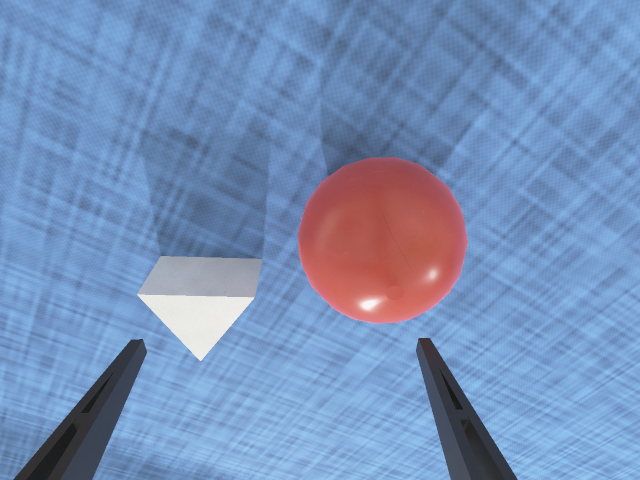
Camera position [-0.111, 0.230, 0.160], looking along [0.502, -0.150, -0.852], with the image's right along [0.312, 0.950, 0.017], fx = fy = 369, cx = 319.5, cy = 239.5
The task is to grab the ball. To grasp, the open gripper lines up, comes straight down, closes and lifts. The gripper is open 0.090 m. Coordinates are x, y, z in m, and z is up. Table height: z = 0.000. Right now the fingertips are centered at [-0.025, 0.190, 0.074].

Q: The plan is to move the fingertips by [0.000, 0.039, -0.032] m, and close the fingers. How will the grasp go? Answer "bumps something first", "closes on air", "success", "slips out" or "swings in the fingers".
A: success
